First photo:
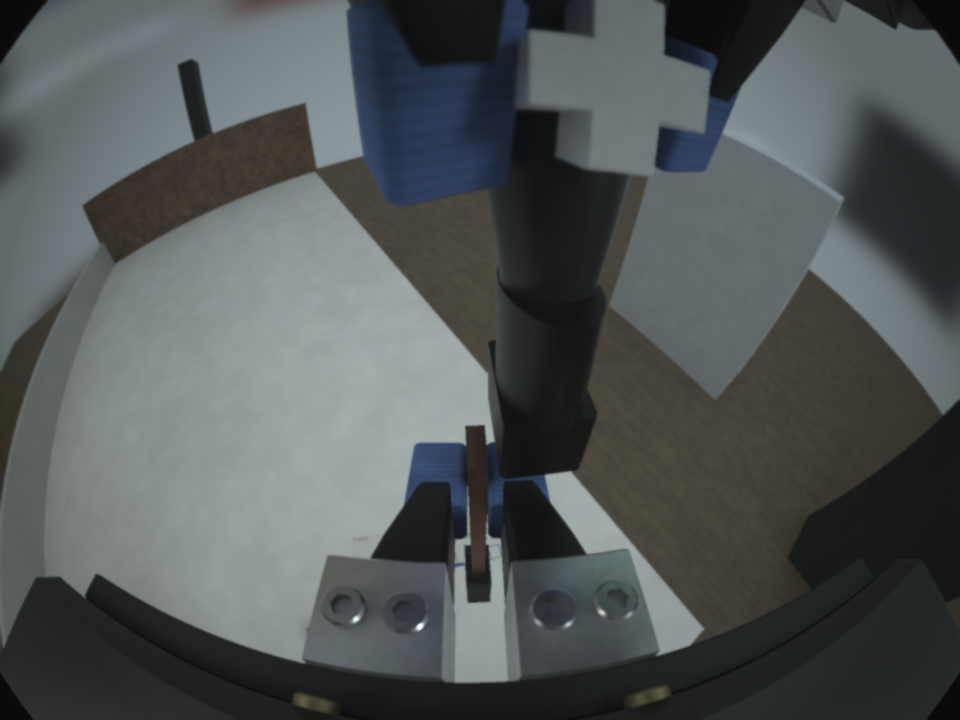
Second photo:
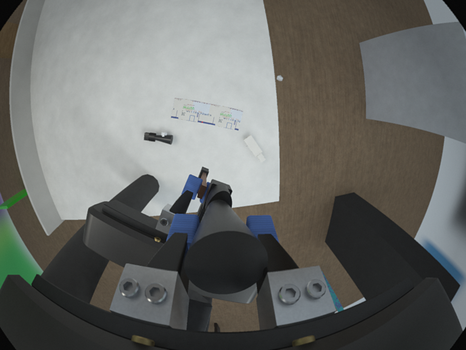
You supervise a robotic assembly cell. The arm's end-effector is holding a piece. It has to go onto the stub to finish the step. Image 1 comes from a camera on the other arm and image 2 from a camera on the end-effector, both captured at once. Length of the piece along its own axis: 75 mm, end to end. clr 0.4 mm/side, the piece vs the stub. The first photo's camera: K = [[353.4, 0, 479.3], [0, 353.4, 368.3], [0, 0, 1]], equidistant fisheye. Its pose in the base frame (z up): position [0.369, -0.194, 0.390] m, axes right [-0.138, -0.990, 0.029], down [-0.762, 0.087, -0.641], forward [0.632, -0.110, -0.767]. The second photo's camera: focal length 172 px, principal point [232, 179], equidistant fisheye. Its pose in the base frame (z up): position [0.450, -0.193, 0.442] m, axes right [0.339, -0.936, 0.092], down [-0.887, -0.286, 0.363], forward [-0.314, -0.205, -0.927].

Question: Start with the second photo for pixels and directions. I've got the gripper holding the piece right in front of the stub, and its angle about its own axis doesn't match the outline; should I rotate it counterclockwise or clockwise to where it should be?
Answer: Rotate it 2° clockwise.
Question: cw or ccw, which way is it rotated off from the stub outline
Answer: ccw
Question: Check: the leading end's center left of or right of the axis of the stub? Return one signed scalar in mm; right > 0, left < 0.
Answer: 9.9
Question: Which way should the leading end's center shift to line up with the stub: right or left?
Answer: Left
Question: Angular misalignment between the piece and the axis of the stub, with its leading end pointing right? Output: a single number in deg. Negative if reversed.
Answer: 1
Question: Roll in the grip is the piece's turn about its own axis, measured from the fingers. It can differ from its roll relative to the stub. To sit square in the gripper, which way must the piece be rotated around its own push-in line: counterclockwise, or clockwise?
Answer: It must be rotated counterclockwise, by 20 degrees.
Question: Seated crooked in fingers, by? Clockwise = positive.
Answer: +20°
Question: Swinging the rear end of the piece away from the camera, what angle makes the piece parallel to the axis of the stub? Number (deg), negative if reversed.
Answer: -1
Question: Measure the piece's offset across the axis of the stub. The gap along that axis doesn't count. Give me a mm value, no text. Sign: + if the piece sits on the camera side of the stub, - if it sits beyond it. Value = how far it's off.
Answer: -2.5
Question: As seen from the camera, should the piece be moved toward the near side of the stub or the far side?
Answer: near
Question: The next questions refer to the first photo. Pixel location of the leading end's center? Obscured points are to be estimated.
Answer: [530, 430]
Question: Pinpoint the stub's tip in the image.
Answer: [476, 445]
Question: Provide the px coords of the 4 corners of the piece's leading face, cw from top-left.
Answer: [487, 395], [554, 390], [580, 471], [500, 480]
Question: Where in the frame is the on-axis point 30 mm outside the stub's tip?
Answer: [475, 289]
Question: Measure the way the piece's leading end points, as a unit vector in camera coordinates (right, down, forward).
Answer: [0.01, 0.76, 0.65]
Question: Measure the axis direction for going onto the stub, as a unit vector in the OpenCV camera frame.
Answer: [0.00, 0.78, 0.63]
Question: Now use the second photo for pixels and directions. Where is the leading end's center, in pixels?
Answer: [216, 194]
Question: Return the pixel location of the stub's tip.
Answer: [201, 192]
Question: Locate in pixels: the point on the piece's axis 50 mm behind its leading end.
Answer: [220, 228]
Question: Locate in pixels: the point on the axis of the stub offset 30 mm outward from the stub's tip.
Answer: [200, 206]
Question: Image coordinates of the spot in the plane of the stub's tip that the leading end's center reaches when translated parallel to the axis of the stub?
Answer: [216, 194]
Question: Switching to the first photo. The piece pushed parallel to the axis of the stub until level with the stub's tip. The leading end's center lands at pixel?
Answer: [530, 433]
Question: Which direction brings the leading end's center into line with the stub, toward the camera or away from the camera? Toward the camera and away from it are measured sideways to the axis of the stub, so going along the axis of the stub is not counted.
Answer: Toward
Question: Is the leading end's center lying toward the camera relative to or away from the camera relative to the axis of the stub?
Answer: Away
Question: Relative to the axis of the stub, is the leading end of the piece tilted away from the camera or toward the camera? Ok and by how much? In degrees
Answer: Away, 1 degree
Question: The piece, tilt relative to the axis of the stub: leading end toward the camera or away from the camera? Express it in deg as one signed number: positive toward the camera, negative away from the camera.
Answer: -1
